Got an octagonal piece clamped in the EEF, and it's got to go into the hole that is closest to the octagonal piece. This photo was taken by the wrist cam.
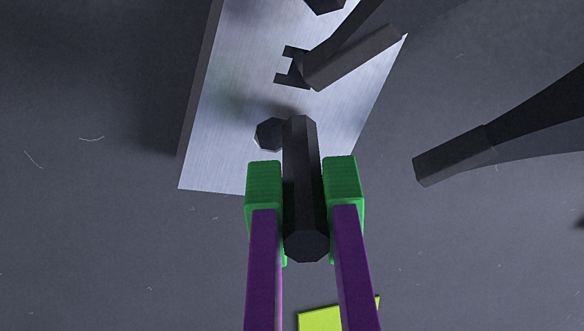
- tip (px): x=299, y=129
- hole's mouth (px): x=274, y=135
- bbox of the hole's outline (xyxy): [254, 118, 293, 151]
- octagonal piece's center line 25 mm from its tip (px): x=302, y=174
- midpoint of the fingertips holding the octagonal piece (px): x=303, y=190
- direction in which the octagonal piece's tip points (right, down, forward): [-0.02, -0.60, 0.80]
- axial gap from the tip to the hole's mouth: 3.2 mm
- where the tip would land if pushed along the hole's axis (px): x=297, y=124
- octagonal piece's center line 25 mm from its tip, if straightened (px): x=319, y=174
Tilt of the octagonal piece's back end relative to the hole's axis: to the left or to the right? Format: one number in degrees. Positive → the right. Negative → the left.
-11
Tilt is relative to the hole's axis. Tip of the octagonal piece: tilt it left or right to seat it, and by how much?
Left by 11°
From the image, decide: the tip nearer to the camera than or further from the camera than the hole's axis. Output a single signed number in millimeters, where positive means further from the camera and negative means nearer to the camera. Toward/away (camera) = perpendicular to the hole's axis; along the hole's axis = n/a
-0.4
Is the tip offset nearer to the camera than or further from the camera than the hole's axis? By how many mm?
nearer, 0.4 mm
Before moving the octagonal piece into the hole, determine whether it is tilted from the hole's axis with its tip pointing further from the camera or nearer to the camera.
further
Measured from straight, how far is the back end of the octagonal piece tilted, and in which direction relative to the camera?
5°, toward the camera
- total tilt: 12°
